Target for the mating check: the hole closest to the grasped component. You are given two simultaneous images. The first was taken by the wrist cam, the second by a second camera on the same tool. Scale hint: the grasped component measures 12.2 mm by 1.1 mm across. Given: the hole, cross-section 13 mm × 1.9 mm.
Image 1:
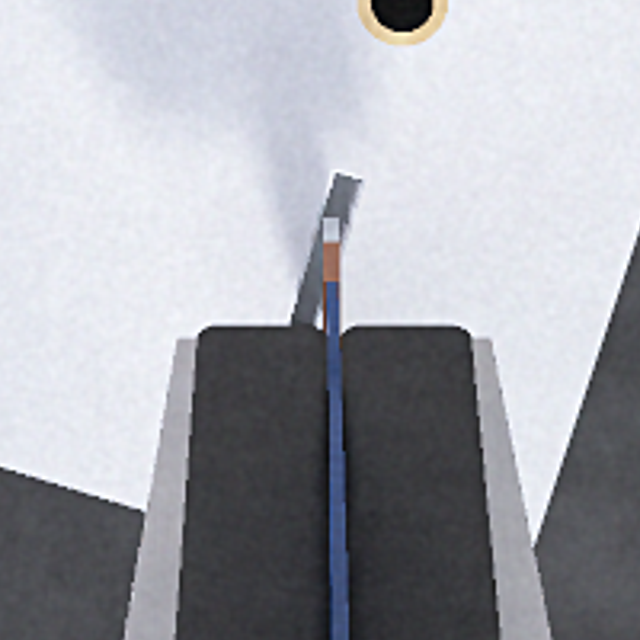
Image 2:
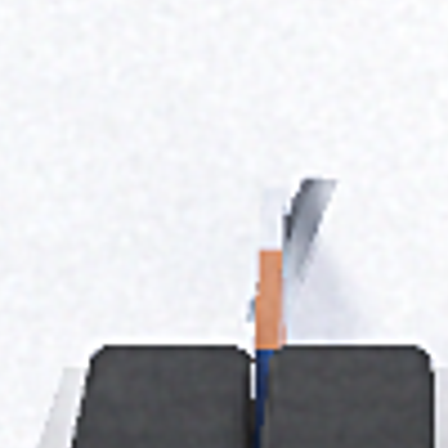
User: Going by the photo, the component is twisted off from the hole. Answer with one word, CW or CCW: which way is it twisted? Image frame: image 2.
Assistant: CCW

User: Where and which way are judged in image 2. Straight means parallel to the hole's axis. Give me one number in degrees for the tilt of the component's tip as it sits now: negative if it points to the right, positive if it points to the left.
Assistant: -4°

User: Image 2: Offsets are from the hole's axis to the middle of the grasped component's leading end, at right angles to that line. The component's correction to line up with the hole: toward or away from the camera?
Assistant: Away

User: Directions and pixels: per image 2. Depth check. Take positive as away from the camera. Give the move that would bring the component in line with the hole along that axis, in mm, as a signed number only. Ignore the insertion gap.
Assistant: +2.1

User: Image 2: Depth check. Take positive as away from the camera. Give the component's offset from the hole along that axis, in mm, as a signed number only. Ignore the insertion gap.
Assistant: -2.1

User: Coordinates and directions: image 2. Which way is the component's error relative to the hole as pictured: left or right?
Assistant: Left
